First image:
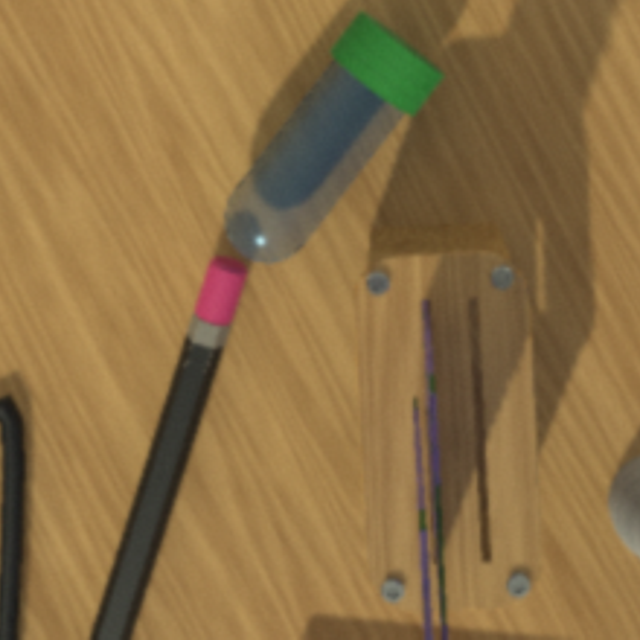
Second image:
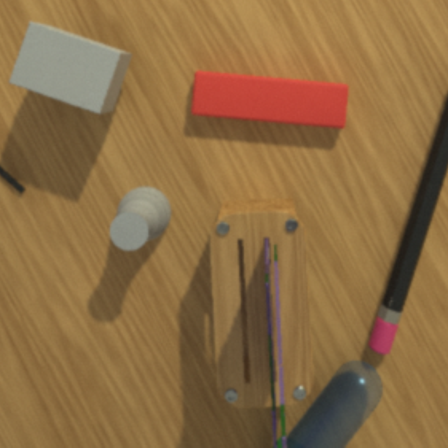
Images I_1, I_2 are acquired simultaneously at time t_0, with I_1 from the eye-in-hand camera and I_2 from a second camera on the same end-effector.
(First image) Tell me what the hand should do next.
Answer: Tilt the held component's tail end 11° further from the camera, pivoting on its tip. Shift the held component 13.6 mm to the right and 7.8 mm nearer to the camera. Then slide it straight in.
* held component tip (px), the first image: (422, 553)
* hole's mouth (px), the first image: (479, 429)
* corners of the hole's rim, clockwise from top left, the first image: (468, 298), (478, 298), (491, 561), (481, 561)
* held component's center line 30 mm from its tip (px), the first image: (426, 612)
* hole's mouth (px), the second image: (243, 311)
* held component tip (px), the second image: (278, 319)
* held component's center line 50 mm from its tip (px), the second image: (283, 427)
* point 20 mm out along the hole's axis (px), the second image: (242, 331)
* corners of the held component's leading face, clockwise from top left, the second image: (273, 248), (276, 247), (283, 388), (281, 389)
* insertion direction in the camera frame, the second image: [0.01, 0.01, 1.00]
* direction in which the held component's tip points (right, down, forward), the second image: [0.01, -0.18, 0.98]
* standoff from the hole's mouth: 33.1 mm
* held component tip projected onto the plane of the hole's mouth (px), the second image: (277, 287)
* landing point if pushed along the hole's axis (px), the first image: (419, 473)
